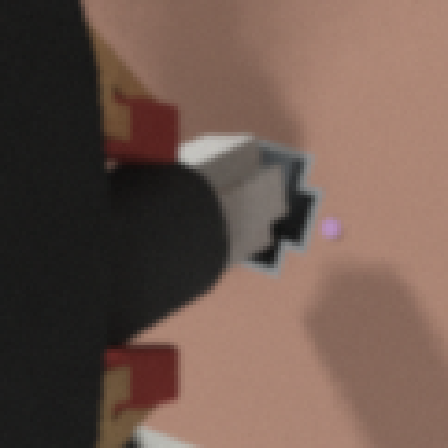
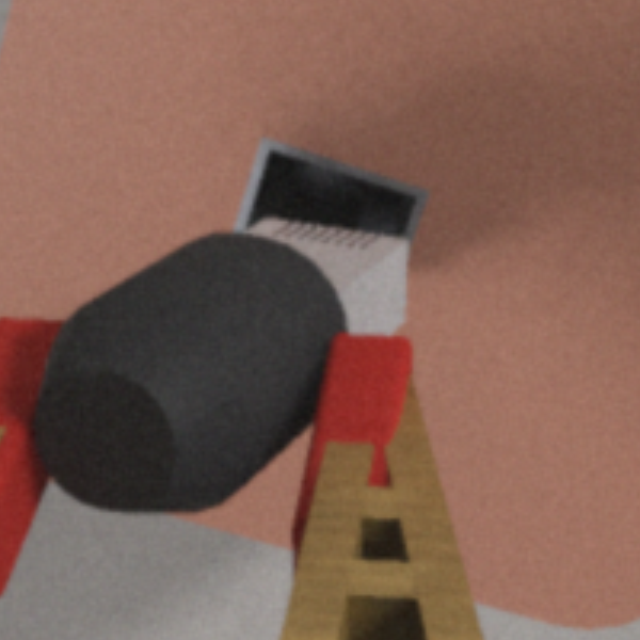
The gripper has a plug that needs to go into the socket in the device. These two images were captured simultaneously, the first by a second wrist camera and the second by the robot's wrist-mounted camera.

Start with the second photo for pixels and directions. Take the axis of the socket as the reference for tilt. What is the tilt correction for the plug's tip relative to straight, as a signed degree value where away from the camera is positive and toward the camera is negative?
-2°

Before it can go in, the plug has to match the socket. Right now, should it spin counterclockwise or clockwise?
clockwise

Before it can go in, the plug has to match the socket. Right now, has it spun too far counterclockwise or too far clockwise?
counterclockwise

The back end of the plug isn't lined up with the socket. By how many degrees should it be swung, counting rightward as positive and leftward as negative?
+19°

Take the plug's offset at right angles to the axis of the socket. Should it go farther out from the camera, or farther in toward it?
Farther in toward the camera, 0.8 mm.

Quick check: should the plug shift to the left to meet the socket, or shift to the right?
It should shift to the left.

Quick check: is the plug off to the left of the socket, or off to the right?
It's off to the right.

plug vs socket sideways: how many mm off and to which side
1.4 mm, right
